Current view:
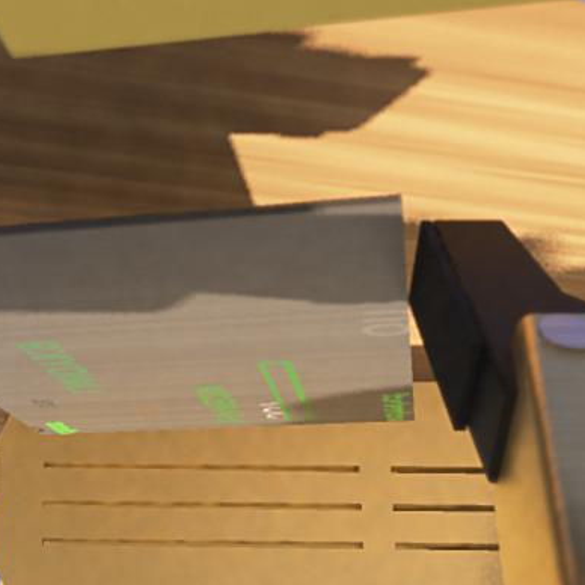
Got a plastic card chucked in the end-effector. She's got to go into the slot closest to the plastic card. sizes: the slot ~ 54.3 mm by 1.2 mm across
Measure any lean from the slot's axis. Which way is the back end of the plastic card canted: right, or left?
It's canted left.

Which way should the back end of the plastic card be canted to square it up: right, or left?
It should be canted right.

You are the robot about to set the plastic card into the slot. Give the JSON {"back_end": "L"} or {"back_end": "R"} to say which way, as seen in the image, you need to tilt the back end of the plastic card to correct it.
{"back_end": "R"}
